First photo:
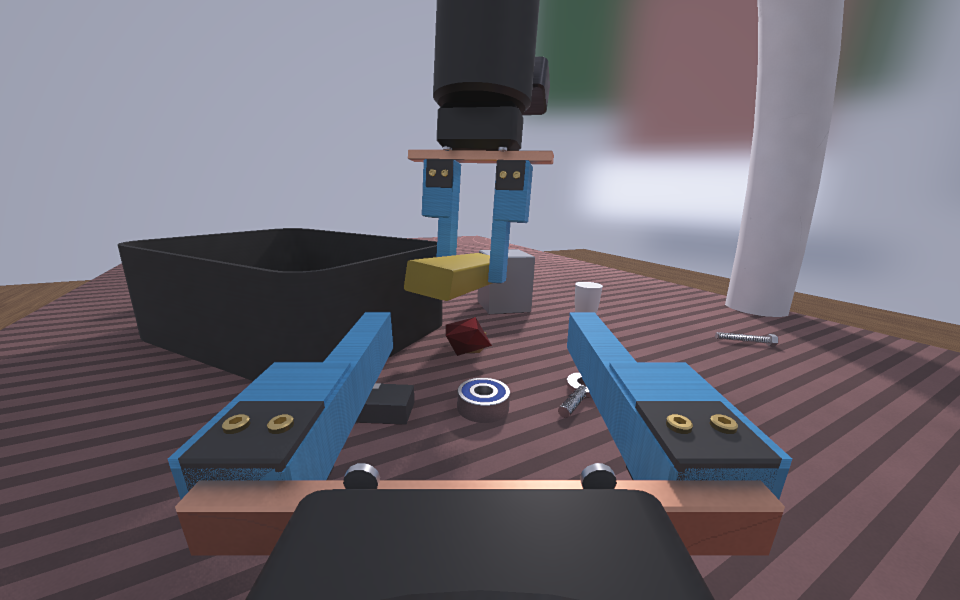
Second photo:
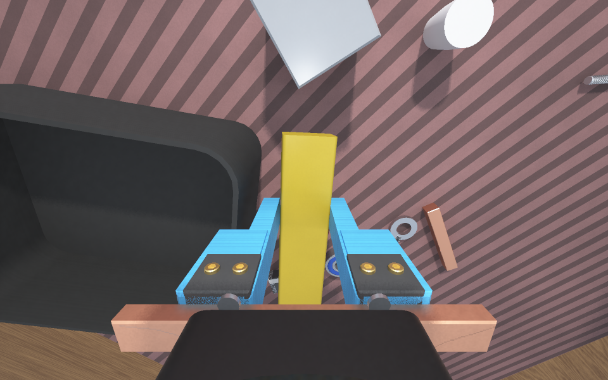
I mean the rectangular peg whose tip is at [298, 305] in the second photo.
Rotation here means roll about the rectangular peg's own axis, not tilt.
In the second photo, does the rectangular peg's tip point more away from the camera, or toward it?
away

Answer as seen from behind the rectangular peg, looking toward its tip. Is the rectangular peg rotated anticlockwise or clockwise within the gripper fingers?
anticlockwise

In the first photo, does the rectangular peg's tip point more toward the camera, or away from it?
toward

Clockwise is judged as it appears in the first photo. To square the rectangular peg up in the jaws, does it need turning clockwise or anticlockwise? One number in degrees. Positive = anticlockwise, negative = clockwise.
7
